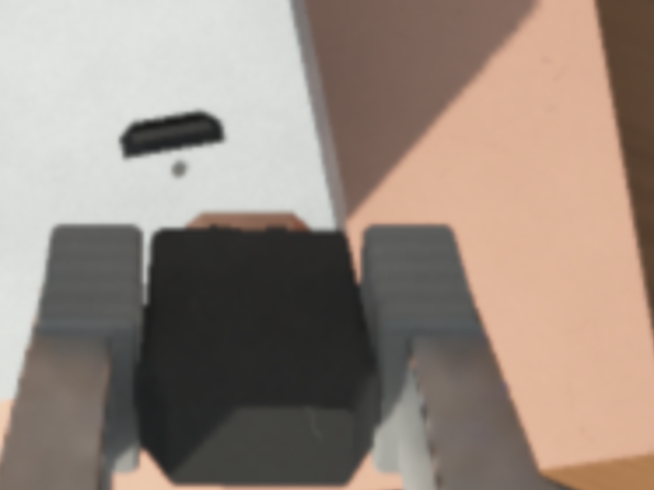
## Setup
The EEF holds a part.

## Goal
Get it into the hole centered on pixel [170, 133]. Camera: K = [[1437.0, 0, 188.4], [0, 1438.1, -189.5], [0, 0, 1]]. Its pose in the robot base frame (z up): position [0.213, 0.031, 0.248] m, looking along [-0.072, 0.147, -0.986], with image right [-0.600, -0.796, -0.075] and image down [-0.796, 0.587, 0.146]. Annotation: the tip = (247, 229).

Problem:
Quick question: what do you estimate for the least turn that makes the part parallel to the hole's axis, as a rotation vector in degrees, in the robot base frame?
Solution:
[-2, 3, 0]
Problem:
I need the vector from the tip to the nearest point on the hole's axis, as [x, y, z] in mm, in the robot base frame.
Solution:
[3.7, 12.1, 0.0]
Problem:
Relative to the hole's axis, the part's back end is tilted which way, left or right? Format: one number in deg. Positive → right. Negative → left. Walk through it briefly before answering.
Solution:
Tip at (247, 229)
30 mm back along its center line: (255, 382)
If it were straight, that would be at (235, 373)
The difference has a component of 21.6 px right
At about 11.14 px/mm, that's 21.6 / 11.14 = 1.9 mm
Its back end leans asin(1.9 / 30) = 4° that way, so its tip points left
Answer: 4
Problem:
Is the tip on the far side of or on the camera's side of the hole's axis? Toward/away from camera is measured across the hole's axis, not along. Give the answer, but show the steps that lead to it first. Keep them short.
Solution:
Tip at (247, 229), hole at (170, 133)
Gap along the axis ≈ 39.4 mm
Pushed straight in, it lands at (257, 105)
Its miss has a component of 42.1 px towards the camera
Scale that way ≈ 6.91 px/mm
Offset = 42.1 / 6.91 = 6.1 mm
Answer: camera's side
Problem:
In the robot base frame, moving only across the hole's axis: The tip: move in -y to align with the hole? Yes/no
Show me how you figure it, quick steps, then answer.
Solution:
Move right ≈ -11.1 mm, along [-0.72, -0.70, 0.00]
Move away from the camera ≈ 6.1 mm, along [-0.70, 0.72, 0.00]
y: -11.1 × -0.7 + 6.1 × 0.72 = 12.2 mm
Answer: no
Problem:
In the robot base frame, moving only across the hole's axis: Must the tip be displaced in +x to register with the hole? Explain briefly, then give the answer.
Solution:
Move right ≈ -11.1 mm, along [-0.72, -0.70, 0.00]
Move away from the camera ≈ 6.1 mm, along [-0.70, 0.72, 0.00]
x: -11.1 × -0.72 + 6.1 × -0.7 = 3.7 mm
Answer: yes
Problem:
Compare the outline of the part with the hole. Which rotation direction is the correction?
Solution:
Counterclockwise
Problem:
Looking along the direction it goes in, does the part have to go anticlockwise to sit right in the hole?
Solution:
Yes
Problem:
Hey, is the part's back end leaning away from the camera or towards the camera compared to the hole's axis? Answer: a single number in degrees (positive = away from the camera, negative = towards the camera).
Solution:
1
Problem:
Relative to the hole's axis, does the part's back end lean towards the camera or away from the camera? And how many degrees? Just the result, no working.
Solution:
away, 1°
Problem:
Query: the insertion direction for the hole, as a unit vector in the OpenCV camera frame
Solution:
[0.08, -0.15, 0.99]
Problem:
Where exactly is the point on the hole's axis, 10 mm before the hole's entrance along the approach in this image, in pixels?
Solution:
(164, 161)
